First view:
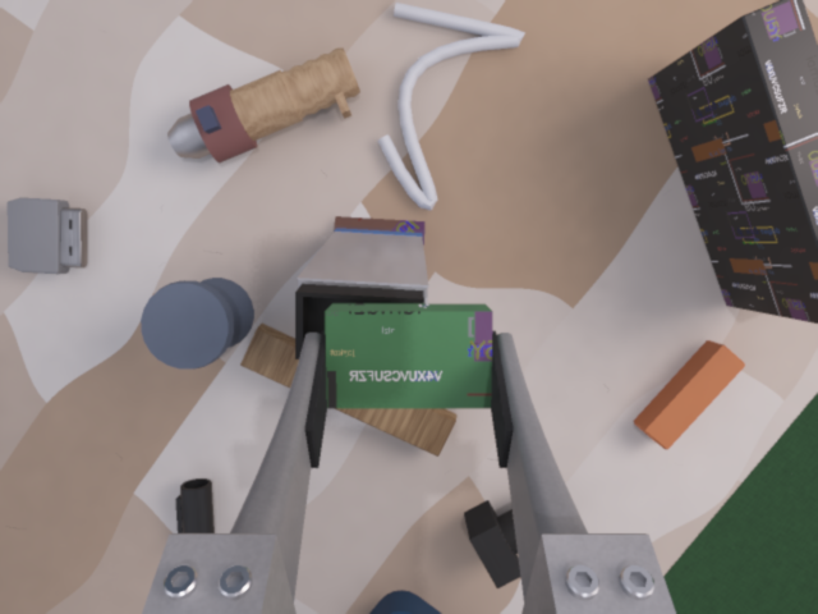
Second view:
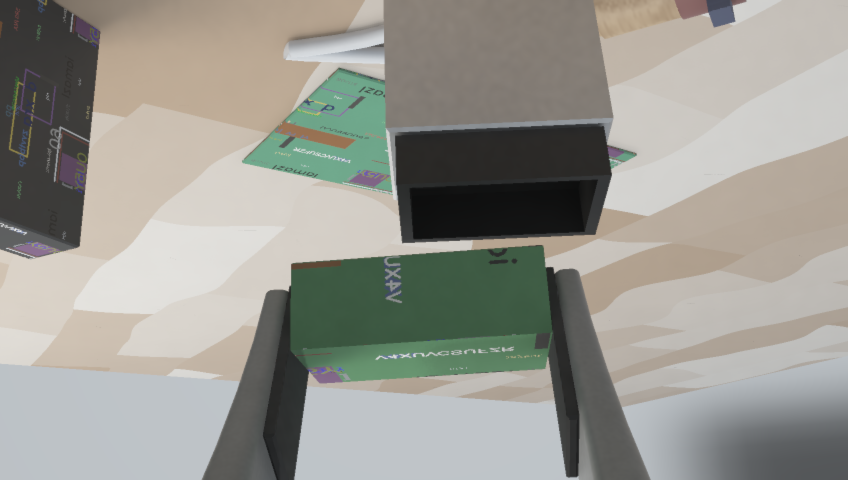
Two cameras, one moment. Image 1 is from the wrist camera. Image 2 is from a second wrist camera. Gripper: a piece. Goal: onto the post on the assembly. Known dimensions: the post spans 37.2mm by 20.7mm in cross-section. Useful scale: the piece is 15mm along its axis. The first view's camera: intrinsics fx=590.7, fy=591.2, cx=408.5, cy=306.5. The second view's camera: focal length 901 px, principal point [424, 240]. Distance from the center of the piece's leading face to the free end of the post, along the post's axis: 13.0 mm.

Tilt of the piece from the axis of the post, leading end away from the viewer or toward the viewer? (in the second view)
toward
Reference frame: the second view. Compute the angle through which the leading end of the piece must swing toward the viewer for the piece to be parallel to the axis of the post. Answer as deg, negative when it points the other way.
-8
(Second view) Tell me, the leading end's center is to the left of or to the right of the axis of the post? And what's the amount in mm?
left, 14.8 mm
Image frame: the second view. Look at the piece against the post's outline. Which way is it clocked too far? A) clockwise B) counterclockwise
B
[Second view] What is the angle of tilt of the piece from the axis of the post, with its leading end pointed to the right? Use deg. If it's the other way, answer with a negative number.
0
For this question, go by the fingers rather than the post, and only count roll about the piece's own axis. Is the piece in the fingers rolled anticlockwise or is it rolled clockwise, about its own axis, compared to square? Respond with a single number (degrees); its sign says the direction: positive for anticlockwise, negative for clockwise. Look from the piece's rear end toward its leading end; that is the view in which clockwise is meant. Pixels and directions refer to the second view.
0
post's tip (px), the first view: [358, 329]
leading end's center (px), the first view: [409, 348]
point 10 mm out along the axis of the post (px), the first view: [355, 340]
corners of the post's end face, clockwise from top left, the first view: [295, 291], [424, 299], [419, 366], [295, 359]
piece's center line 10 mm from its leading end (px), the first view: [408, 356]
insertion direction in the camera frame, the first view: [0.00, -0.27, 0.96]
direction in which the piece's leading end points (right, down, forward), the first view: [0.00, -0.14, 0.99]
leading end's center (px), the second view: [422, 277]
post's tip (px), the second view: [501, 211]
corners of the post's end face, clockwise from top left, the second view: [396, 184], [612, 174], [595, 234], [401, 243]
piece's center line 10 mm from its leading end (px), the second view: [425, 333]
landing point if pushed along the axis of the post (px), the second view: [419, 214]
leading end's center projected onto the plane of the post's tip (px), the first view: [409, 333]
